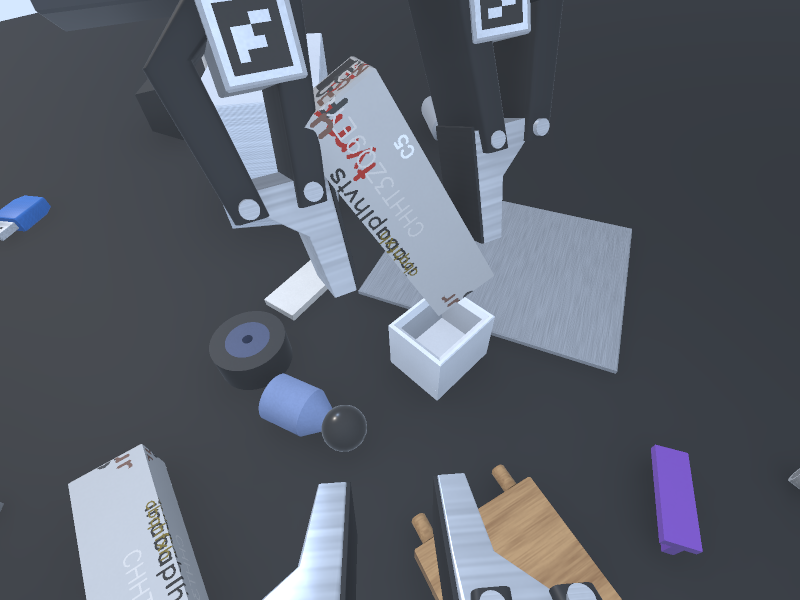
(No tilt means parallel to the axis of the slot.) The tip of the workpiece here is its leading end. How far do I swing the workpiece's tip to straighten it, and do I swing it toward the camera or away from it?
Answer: 7°, toward the camera

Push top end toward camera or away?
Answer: away

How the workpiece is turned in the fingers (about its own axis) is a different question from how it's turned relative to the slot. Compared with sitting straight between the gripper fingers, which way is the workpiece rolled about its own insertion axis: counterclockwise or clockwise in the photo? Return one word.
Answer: clockwise

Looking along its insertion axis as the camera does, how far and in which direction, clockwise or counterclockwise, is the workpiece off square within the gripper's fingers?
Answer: It's 7° clockwise off square in the fingers.

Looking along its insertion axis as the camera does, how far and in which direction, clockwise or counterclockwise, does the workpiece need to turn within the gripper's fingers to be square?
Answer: It needs to turn 7° counterclockwise in the fingers.

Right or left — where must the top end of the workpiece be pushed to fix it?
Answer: It must be pushed to the right.

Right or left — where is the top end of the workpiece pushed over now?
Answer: It is pushed over to the left.

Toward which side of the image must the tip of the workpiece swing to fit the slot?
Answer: Left

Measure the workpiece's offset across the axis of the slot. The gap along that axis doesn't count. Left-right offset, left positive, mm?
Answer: -4 mm

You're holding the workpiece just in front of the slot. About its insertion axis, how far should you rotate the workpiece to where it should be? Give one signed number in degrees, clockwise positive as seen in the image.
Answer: -22°

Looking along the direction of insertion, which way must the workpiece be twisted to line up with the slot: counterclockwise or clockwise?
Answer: counterclockwise
